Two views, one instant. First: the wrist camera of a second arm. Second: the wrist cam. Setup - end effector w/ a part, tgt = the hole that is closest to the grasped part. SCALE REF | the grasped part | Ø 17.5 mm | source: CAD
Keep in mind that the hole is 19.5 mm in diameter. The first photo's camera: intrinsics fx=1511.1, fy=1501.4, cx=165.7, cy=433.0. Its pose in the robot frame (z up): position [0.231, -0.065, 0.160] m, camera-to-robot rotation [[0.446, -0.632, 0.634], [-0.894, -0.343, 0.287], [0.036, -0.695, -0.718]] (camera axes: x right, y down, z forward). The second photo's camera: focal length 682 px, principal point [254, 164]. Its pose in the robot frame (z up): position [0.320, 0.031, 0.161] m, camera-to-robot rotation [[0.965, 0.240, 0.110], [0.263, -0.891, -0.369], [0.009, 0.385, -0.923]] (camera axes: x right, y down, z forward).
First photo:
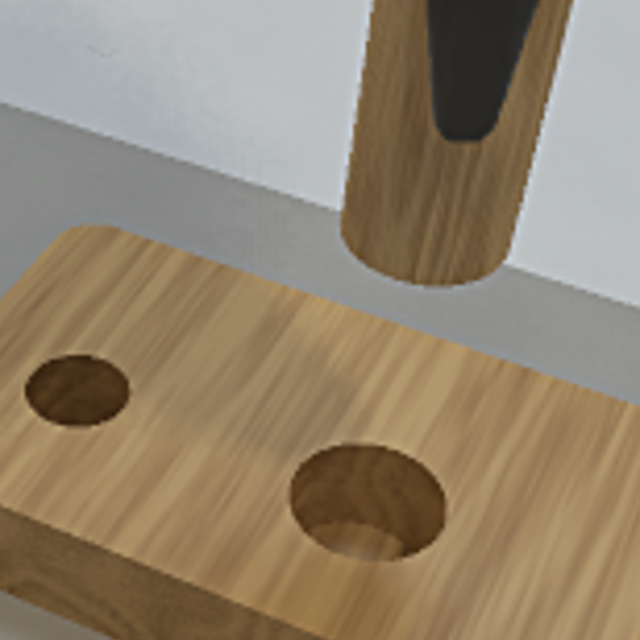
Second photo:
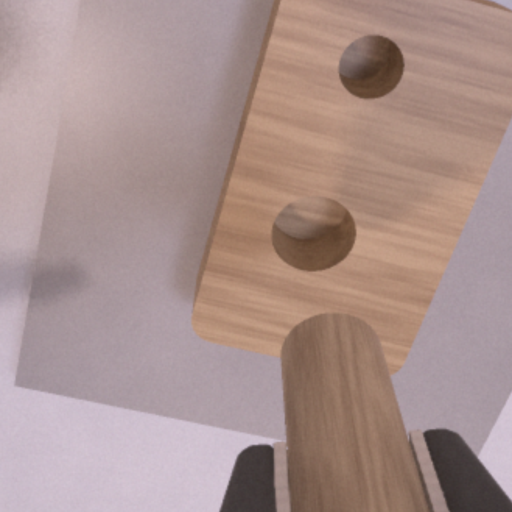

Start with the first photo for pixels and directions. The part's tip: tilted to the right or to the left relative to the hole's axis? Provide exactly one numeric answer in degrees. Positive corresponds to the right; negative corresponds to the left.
0.0

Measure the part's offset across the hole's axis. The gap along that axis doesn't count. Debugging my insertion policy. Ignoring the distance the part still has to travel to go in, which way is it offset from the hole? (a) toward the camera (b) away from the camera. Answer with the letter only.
a
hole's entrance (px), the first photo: [367, 500]
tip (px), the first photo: [425, 231]
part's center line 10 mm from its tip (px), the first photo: [441, 150]
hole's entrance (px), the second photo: [313, 234]
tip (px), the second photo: [331, 355]
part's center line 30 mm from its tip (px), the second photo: [357, 502]
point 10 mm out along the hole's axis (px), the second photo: [317, 256]
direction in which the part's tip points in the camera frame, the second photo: [-0.01, -0.39, 0.92]
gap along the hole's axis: 42.6 mm
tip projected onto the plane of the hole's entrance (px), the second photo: [310, 235]
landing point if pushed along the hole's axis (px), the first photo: [369, 505]
